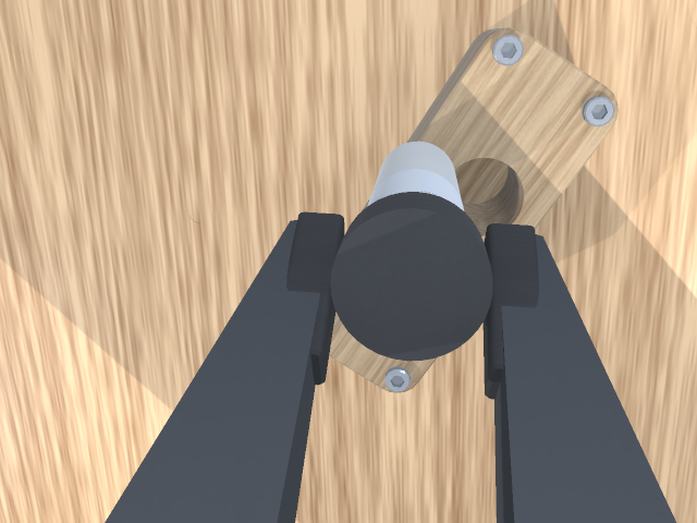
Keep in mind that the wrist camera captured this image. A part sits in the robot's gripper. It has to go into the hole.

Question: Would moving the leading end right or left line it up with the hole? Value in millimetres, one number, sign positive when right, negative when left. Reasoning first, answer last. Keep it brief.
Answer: Leading end at [417, 178], hole at [483, 197]
Gap along the axis ≈ 1.1 mm
Pushed straight in, it lands at [417, 178]
Its miss has a component of 66.6 px left
Scale that way ≈ 4.07 px/mm
Offset = 66.6 / 4.07 = 16.4 mm
=> 16.4
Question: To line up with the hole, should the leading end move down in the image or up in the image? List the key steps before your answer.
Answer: Leading end at [417, 178], hole at [483, 197]
Gap along the axis ≈ 1.1 mm
Pushed straight in, it lands at [417, 178]
Its miss has a component of 18.1 px up in the image
Scale that way ≈ 3.97 px/mm
Offset = 18.1 / 3.97 = 4.6 mm
=> down
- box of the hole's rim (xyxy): [442, 157, 523, 236]
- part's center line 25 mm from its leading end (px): [415, 201]
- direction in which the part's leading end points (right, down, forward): [0.10, -0.30, 0.95]
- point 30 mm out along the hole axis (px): [494, 229]
